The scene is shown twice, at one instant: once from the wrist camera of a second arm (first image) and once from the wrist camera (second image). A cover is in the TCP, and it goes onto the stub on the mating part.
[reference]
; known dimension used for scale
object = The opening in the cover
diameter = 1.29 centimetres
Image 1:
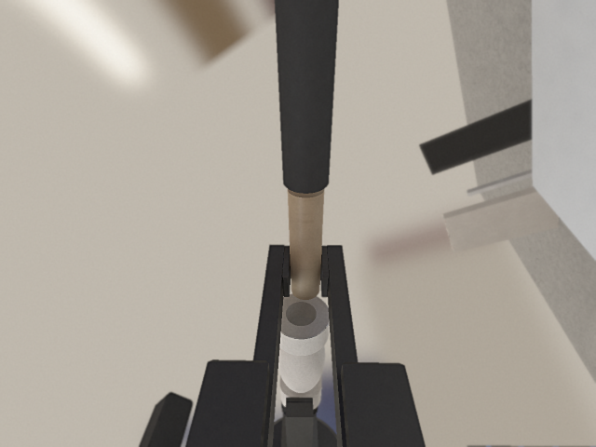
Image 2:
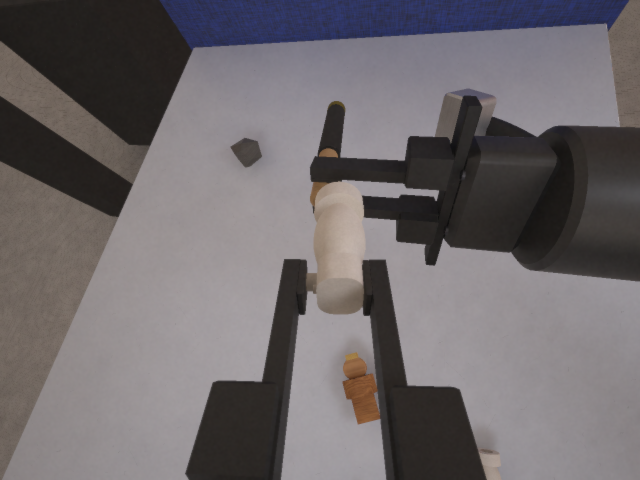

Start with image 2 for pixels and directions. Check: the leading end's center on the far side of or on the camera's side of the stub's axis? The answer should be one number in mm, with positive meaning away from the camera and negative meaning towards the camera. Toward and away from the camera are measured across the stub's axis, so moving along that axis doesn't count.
-3.1
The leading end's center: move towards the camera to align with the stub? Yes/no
no
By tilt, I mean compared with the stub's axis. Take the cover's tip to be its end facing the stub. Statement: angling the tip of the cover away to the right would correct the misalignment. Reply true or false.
true
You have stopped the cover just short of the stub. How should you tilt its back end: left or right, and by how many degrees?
Left, 3°
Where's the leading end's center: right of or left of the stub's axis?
right
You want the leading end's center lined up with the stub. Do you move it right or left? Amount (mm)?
9.3 mm left
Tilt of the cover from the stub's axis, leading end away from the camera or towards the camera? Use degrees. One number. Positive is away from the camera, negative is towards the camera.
1
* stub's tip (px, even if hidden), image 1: (305, 291)
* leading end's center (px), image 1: (301, 313)
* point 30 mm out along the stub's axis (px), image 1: (305, 332)
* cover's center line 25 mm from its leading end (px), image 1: (300, 350)
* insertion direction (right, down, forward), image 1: [-0.01, -0.82, -0.57]
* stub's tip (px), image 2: (321, 201)
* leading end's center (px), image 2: (338, 202)
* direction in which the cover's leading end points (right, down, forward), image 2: [0.04, -0.66, 0.75]
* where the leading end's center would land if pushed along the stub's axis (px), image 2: (339, 199)
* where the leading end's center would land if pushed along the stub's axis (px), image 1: (301, 309)
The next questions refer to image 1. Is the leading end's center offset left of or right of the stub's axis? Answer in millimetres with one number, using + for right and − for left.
-1.9
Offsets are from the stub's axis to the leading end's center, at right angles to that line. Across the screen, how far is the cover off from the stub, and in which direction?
1.9 mm to the left
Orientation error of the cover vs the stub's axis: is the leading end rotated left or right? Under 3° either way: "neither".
neither
